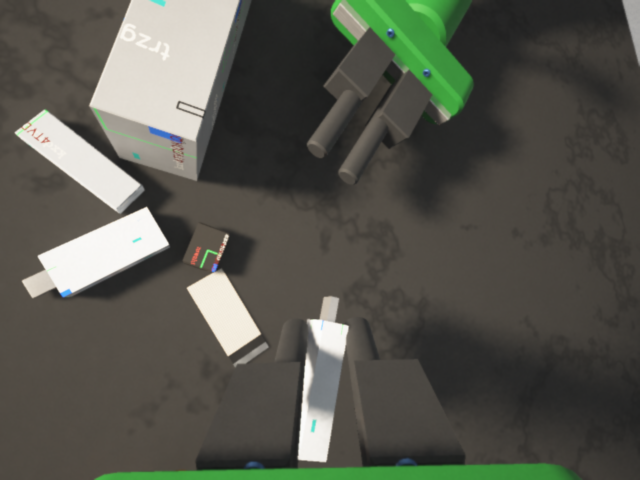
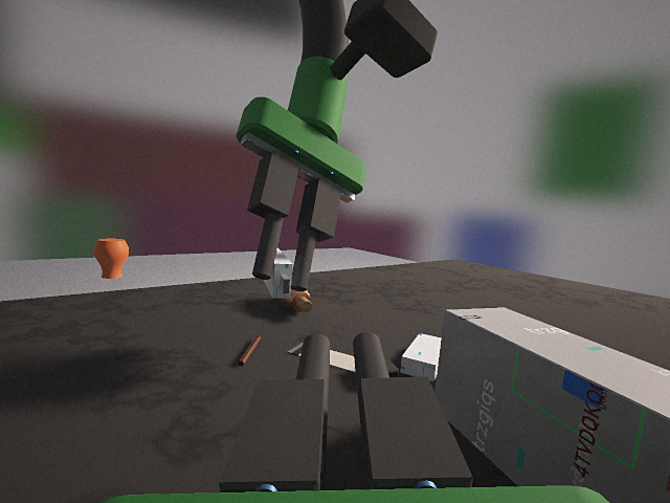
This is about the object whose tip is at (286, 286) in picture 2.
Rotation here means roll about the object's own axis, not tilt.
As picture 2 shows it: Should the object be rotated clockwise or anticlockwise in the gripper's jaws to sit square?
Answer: Clockwise
